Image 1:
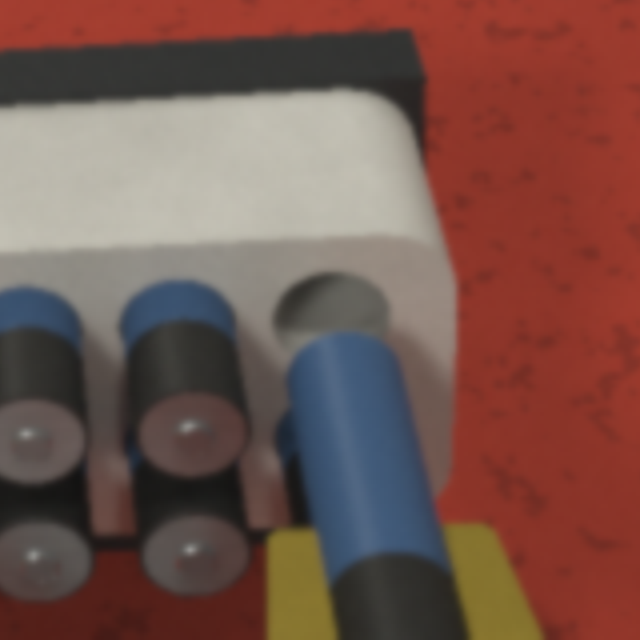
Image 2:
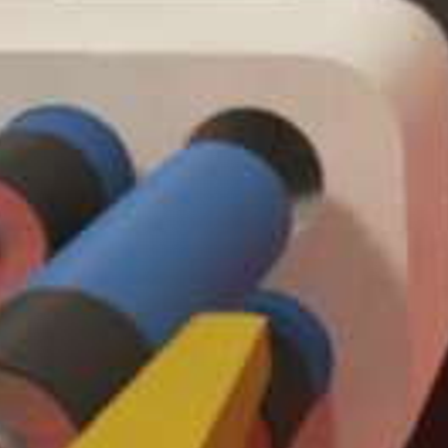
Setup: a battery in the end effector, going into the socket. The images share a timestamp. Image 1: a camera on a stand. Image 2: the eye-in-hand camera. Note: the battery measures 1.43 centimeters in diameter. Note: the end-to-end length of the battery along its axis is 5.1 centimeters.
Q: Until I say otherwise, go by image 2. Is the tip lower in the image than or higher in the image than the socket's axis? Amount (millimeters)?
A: 0 mm
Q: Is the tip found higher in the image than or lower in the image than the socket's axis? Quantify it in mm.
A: 0 mm
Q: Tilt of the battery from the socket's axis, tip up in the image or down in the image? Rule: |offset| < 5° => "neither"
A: neither
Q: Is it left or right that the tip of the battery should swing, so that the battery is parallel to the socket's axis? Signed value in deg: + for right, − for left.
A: -0.2
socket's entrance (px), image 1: (331, 319)
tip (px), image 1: (343, 375)
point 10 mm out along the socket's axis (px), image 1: (343, 371)
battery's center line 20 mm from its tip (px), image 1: (368, 489)
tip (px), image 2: (220, 213)
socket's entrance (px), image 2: (251, 178)
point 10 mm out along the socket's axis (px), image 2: (221, 210)
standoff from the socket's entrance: 10 mm
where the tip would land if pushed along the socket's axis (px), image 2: (251, 179)
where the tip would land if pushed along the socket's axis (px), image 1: (331, 319)
